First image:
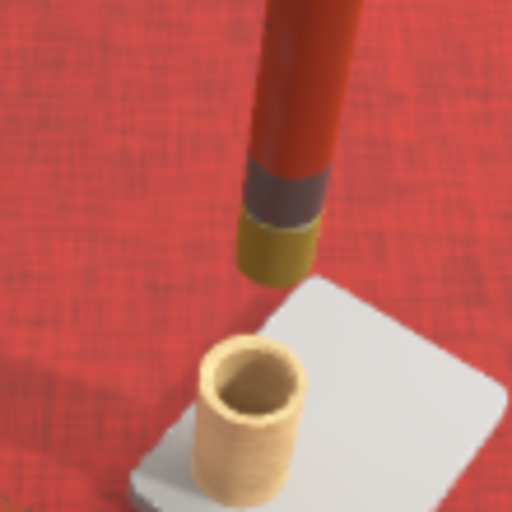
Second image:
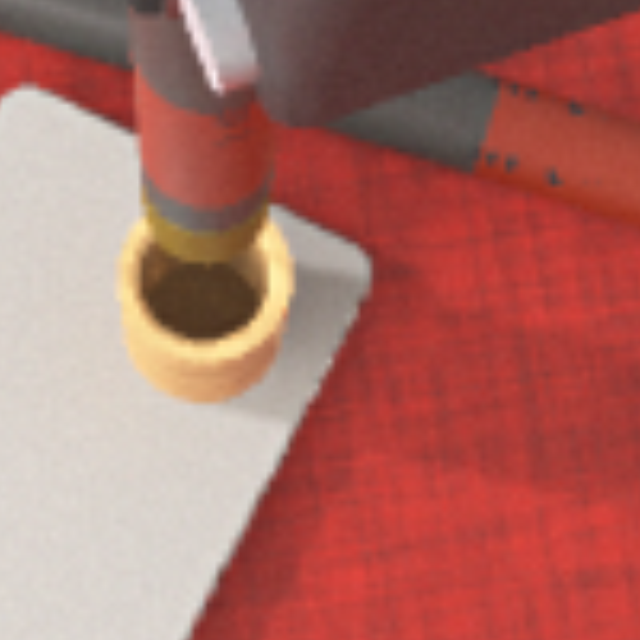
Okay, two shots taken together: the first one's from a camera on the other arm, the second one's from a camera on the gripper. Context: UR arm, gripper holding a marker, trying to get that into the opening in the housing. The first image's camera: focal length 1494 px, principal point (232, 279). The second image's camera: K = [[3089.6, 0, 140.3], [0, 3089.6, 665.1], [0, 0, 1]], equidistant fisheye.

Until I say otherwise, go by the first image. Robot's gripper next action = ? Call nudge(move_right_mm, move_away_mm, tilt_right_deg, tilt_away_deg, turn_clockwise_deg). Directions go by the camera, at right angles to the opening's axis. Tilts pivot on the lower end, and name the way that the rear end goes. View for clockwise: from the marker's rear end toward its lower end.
nudge(0.0, 0.4, 0, 0, 0)
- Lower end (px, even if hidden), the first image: (272, 260)
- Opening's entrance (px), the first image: (253, 379)
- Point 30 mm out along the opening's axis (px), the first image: (272, 261)
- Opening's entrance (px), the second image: (204, 275)
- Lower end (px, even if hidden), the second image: (206, 204)
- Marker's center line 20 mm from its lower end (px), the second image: (207, 151)
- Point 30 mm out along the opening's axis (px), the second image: (206, 210)
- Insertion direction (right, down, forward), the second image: [0.02, 0.07, 1.00]
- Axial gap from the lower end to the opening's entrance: 31 mm
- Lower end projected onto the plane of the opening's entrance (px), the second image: (204, 272)
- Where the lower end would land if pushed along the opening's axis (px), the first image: (253, 381)
